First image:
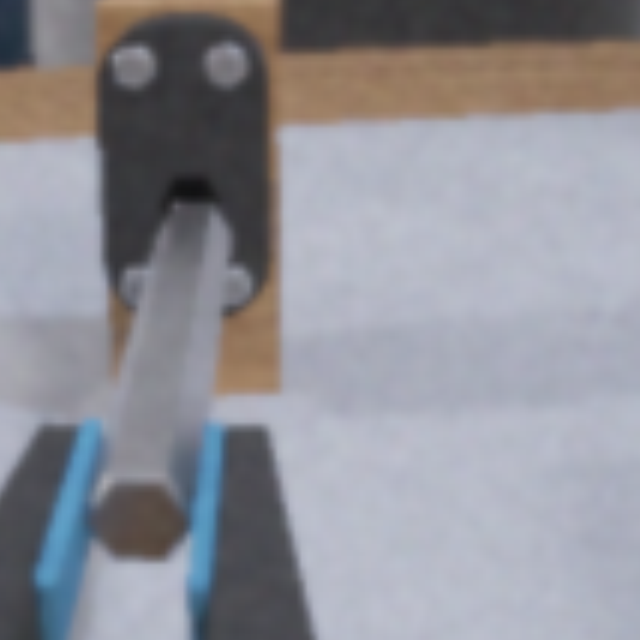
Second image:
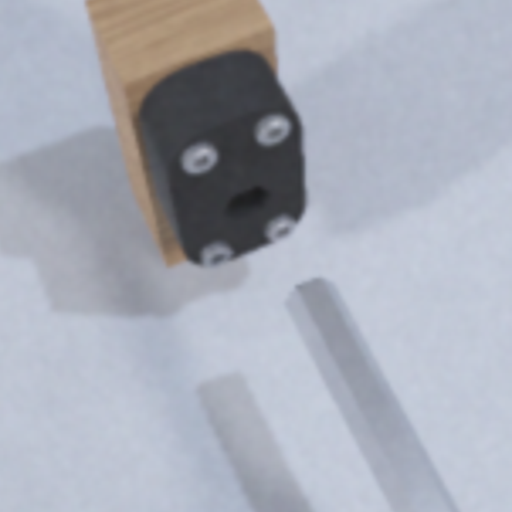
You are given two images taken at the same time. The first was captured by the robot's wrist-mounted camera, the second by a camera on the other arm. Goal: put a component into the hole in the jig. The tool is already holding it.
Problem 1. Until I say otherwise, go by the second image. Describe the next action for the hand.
Shift the component 2 mm to the left and 2 mm further from the camera. Then guide it straight in.
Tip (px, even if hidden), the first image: (194, 233)
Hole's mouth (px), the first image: (190, 206)
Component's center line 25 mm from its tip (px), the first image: (181, 303)
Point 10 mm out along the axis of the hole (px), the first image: (186, 226)
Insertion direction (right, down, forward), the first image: [0.00, -0.30, 0.95]
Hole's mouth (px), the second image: (247, 203)
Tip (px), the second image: (307, 291)
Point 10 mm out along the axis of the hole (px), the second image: (271, 250)
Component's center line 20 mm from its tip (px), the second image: (363, 395)
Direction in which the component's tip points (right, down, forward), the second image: [-0.45, -0.74, 0.50]
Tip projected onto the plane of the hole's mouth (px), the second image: (256, 193)
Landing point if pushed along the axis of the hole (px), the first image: (203, 192)
